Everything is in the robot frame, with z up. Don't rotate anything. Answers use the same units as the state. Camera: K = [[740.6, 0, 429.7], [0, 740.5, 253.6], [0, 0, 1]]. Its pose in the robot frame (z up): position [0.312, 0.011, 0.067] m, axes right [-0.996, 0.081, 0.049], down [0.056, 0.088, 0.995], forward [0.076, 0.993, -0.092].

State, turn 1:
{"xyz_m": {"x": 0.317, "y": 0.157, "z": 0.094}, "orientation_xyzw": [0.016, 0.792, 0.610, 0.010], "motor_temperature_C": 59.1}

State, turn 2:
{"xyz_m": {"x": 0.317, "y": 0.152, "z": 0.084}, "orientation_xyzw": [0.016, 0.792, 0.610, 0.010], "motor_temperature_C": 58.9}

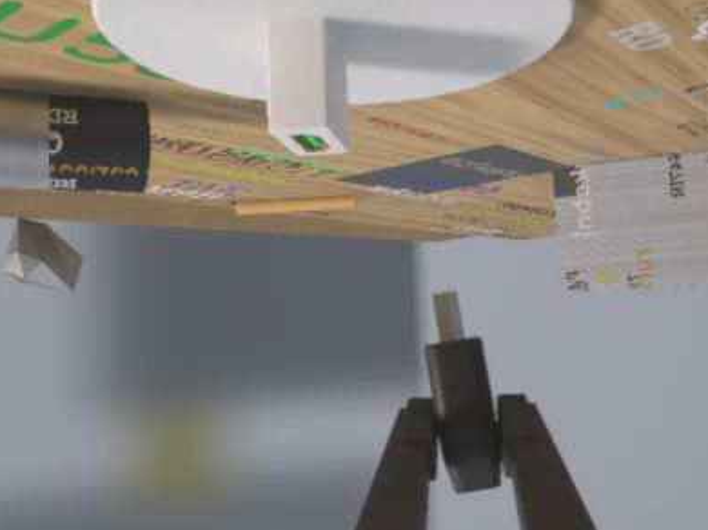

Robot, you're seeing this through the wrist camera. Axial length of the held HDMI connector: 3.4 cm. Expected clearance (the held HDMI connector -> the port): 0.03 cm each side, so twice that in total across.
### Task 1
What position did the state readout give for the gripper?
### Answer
{"x": 0.317, "y": 0.152, "z": 0.084}
